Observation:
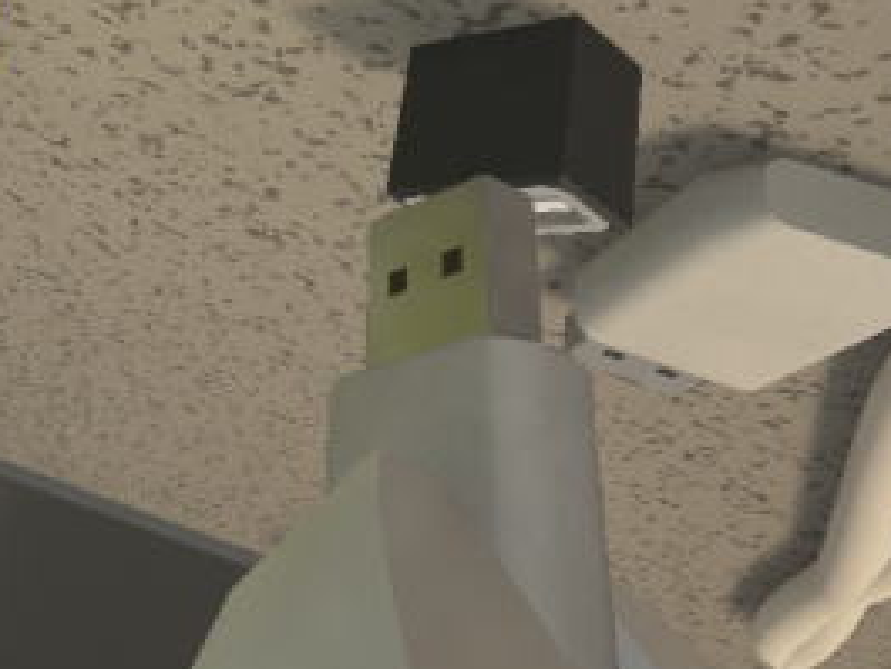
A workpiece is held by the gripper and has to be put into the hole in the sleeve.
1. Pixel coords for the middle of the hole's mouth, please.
[502, 213]
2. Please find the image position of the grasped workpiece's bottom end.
[447, 208]
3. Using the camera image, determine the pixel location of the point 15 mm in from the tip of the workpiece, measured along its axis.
[453, 422]
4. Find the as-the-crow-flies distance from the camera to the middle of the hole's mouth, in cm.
11.8 cm
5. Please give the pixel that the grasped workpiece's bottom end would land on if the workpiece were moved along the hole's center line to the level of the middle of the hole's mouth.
[456, 152]
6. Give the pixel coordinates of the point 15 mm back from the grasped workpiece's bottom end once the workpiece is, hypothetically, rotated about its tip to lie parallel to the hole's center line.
[416, 420]
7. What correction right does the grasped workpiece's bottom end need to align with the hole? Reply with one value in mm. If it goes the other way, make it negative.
4
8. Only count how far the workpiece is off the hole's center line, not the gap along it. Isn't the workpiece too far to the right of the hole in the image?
No
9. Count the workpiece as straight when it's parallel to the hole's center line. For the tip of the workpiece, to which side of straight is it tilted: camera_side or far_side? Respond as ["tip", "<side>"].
["tip", "far_side"]
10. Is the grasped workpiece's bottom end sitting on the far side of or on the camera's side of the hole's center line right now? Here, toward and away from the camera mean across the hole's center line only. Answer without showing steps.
Camera's side
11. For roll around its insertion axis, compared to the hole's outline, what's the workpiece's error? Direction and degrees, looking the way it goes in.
Counterclockwise 10°
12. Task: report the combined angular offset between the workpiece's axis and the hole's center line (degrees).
10 degrees
